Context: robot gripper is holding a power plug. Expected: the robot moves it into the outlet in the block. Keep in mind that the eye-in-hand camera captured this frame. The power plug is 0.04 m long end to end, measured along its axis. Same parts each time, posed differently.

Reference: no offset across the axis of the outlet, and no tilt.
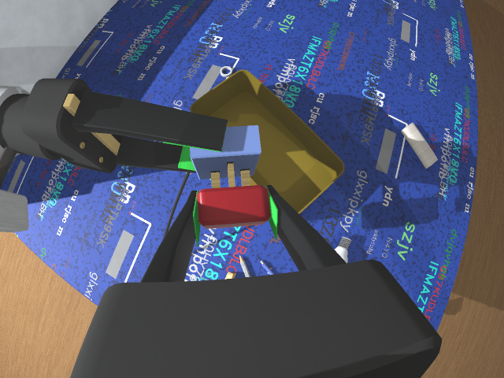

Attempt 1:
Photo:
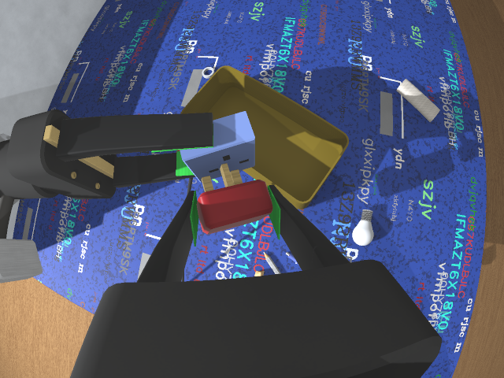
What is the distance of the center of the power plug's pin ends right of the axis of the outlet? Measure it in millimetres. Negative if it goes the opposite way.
-5.4
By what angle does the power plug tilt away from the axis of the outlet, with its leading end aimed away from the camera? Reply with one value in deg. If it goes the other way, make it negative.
0
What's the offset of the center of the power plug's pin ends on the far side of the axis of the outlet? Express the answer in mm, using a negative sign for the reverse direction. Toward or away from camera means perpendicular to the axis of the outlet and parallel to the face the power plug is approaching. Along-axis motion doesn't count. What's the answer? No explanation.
12.0
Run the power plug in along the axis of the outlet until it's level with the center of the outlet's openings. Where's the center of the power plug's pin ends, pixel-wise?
(221, 169)
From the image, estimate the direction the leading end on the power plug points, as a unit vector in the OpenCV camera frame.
[-0.29, -0.93, 0.24]

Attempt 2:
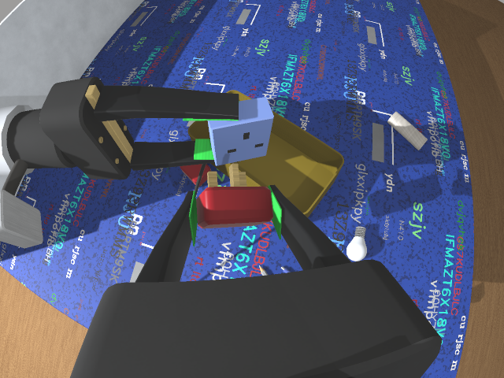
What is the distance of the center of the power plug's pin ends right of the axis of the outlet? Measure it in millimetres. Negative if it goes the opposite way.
-16.3
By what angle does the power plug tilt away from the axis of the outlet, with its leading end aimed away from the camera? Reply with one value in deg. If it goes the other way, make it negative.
-9
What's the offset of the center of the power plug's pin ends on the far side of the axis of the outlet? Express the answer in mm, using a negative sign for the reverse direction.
-4.7
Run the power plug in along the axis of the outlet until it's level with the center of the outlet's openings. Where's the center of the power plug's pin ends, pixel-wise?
(224, 144)
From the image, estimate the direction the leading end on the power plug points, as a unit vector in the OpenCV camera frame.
[-0.09, -0.97, 0.23]

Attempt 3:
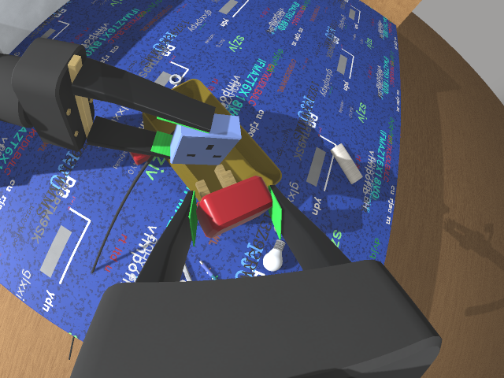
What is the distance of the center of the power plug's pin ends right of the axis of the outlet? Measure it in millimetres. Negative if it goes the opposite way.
4.9
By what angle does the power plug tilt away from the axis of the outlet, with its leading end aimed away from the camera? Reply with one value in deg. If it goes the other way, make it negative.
-1
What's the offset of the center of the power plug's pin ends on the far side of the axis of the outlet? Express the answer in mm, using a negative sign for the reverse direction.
-15.5
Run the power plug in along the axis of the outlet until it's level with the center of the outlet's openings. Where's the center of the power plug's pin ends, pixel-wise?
(213, 142)
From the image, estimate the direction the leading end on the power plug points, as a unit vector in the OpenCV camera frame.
[-0.45, -0.87, 0.20]

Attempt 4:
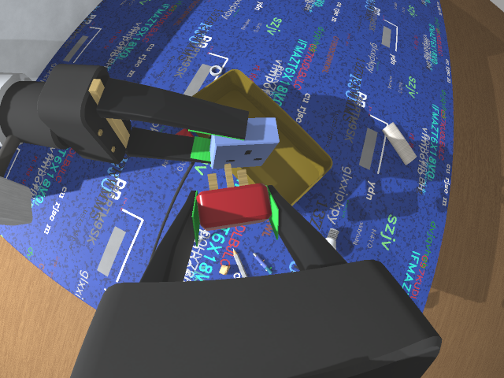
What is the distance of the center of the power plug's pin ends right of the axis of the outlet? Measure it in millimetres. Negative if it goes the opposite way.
-15.0
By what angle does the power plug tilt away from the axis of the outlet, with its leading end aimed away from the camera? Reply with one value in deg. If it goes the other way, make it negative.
0
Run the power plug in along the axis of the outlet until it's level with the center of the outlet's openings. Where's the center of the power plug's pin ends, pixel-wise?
(225, 152)
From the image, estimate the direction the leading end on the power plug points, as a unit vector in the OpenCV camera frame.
[-0.16, -0.96, 0.22]

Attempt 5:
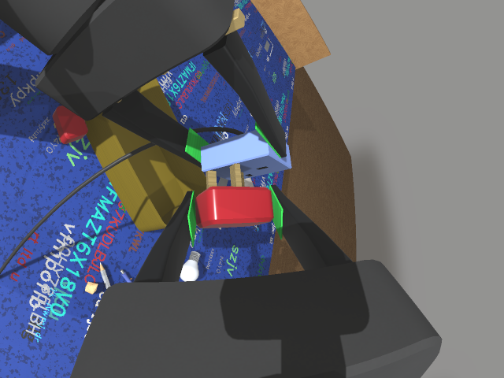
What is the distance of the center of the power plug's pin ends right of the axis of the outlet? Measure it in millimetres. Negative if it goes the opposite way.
-16.6
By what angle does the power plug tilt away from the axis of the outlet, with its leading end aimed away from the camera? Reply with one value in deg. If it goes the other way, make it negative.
0
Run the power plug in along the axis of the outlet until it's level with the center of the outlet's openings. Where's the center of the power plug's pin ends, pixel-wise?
(230, 166)
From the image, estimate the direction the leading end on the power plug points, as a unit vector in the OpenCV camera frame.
[-0.09, -0.97, 0.23]
